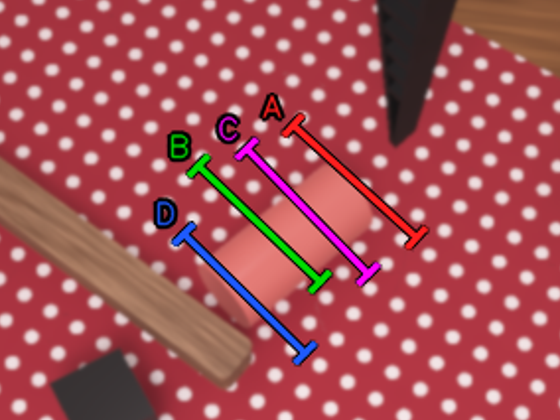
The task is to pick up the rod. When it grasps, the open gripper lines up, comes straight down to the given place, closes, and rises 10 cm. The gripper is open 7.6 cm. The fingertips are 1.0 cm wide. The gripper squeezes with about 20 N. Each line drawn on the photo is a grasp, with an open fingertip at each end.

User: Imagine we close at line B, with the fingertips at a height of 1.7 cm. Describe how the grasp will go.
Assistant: It's held firmly, and lifts cleanly.
